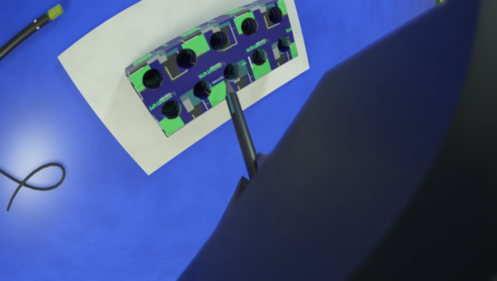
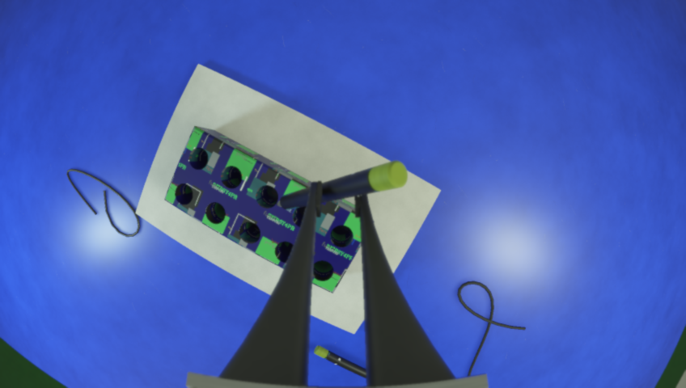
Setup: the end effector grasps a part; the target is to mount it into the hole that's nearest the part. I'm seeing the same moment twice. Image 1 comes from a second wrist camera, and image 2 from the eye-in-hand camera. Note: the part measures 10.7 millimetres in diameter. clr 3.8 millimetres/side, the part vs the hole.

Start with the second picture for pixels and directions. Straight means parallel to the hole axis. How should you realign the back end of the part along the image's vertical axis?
Tilt it down
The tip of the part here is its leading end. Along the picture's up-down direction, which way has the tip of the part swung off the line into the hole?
Downward
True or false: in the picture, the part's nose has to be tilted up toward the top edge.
True
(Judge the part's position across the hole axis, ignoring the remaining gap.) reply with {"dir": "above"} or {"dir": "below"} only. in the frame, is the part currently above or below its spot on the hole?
{"dir": "below"}
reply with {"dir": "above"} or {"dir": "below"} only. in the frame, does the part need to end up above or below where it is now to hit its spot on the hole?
{"dir": "above"}
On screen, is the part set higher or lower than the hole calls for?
lower
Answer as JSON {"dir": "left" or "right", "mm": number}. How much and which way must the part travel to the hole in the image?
{"dir": "left", "mm": 9.2}
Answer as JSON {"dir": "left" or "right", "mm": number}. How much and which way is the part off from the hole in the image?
{"dir": "right", "mm": 9.2}
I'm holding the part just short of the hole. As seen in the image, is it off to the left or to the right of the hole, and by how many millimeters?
To the right, 9.2 mm
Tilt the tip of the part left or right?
Right
